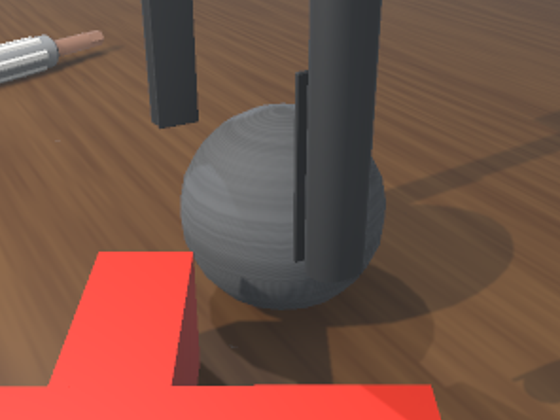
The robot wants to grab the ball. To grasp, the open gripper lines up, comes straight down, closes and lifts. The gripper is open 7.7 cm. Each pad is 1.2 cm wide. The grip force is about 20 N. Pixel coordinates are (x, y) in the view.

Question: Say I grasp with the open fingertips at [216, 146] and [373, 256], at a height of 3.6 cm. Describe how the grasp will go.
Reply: It's held firmly, and lifts cleanly.
